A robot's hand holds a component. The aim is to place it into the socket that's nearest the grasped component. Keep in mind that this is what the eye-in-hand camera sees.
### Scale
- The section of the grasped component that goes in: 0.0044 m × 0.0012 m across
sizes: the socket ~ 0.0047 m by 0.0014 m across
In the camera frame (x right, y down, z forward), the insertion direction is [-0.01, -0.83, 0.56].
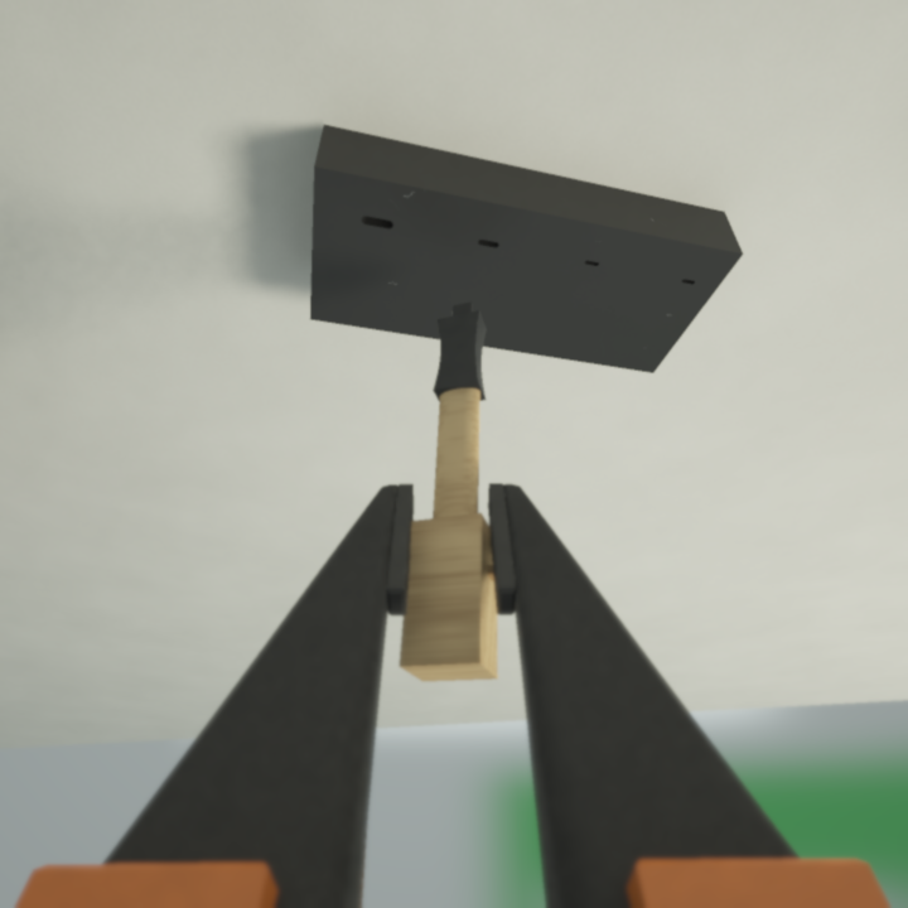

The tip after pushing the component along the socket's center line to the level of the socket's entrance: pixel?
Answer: (461, 264)
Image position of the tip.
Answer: (462, 305)
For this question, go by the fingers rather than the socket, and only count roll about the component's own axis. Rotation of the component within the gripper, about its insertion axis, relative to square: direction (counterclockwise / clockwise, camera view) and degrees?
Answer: counterclockwise, 17.8°
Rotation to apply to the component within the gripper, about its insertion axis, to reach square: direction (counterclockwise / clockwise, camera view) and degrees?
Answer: clockwise, 17.8°
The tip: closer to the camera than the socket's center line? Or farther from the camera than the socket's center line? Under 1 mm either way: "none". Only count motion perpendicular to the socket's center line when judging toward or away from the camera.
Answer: farther
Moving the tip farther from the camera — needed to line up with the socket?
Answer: no
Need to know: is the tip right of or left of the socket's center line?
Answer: left
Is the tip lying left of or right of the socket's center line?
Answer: left
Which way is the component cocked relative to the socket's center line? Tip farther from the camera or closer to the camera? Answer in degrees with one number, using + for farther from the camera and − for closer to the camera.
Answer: -0.8
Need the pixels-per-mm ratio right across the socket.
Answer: 4.7
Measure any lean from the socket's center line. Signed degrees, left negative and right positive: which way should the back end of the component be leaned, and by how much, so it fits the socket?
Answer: +2.3°
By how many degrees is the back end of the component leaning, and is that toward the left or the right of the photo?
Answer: 2.3°, toward the left.
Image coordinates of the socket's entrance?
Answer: (488, 243)
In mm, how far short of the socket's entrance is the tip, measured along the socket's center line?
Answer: 13.3 mm
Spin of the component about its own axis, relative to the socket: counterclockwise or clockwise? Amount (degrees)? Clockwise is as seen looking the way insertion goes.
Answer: counterclockwise, 30.3°
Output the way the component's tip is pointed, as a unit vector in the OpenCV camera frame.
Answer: [0.03, -0.84, 0.54]
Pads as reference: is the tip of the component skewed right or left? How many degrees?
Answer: right, 2.3°
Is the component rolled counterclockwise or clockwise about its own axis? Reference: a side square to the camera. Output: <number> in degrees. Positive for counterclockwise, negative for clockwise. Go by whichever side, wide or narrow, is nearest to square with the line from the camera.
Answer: 18.5
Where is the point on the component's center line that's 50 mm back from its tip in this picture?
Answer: (455, 523)
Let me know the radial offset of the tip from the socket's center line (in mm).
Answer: 7.6 mm
